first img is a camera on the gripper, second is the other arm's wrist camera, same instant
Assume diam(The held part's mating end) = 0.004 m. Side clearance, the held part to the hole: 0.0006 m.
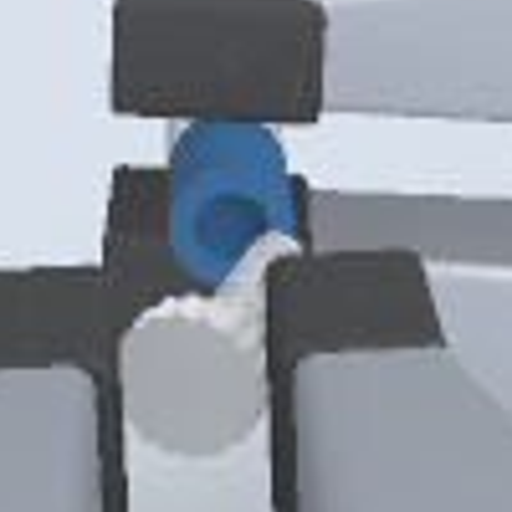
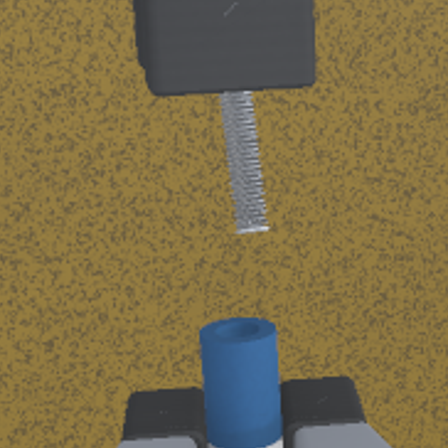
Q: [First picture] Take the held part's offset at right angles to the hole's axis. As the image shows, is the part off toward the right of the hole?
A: Yes
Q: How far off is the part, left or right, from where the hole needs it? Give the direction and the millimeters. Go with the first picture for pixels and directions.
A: 3 mm right
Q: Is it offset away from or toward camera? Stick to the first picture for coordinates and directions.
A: Toward
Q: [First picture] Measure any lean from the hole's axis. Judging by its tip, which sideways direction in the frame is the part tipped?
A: Right
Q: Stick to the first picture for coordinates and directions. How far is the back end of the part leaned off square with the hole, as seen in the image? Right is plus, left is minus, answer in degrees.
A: -18.2°
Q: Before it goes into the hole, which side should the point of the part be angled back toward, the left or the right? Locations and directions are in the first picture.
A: It should be angled back toward the left.
